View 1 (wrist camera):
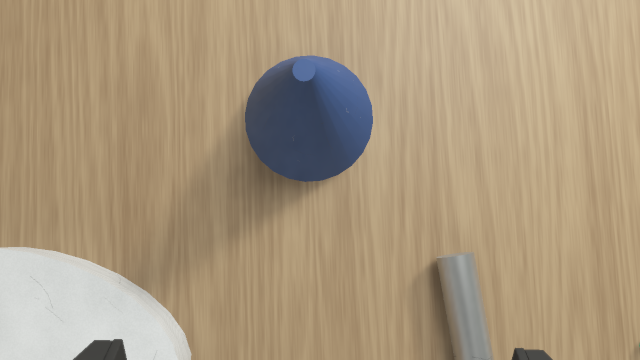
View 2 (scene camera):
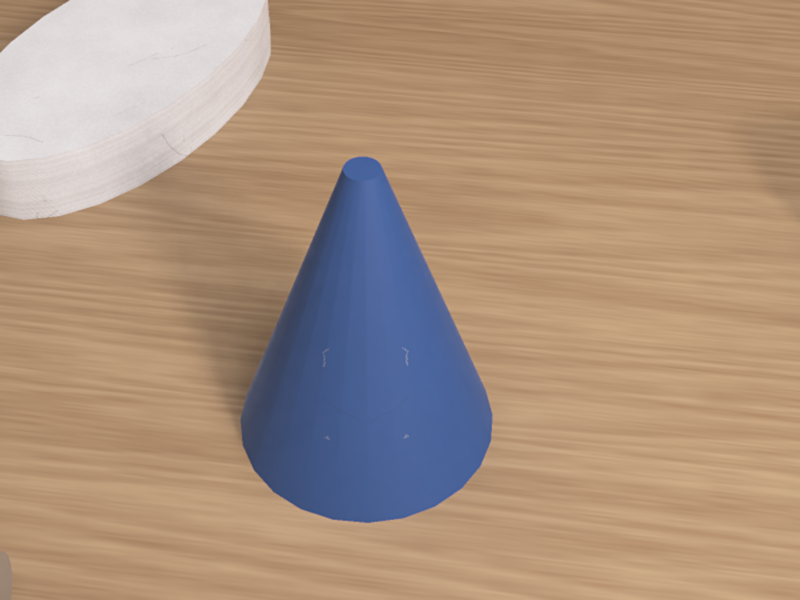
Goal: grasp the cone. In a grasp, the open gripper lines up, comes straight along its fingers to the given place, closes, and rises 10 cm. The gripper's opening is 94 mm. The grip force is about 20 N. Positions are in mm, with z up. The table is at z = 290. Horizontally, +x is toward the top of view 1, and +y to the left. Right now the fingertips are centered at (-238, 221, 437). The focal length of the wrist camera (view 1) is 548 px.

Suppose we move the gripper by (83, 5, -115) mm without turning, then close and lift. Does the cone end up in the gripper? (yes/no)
yes

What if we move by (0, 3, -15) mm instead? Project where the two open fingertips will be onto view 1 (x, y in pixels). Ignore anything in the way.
(136, 339) and (482, 346)
